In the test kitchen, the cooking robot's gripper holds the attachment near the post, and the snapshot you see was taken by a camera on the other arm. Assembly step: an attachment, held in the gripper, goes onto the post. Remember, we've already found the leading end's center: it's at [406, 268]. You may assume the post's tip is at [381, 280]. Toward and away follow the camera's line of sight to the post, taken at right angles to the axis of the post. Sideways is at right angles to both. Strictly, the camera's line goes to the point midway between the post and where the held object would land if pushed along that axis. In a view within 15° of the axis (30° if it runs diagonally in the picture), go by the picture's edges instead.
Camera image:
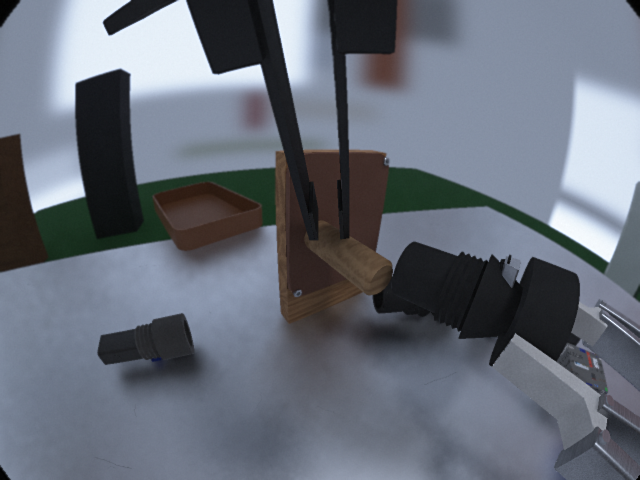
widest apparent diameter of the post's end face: 33 px
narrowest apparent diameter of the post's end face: 16 px
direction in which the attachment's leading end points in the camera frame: [-0.70, -0.30, 0.65]
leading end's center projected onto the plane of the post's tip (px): [400, 265]
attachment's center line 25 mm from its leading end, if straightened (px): [446, 294]
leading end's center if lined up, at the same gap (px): [387, 284]
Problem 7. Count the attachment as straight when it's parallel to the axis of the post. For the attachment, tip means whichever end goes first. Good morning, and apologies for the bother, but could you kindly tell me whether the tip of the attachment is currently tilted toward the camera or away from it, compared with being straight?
Toward
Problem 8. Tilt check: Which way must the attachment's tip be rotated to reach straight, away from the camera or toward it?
The tip must be rotated 4.7° away from the camera.
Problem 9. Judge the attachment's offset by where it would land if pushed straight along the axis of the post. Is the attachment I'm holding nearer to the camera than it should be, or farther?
It's farther than it should be.
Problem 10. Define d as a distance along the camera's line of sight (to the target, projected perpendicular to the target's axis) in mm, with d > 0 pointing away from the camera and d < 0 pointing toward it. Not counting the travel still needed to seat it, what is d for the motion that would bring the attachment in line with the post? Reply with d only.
-8.2
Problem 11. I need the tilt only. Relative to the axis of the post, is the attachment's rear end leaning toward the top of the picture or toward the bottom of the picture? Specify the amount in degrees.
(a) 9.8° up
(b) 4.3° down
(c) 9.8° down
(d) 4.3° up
a
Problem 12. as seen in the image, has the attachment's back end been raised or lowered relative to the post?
it's been raised.
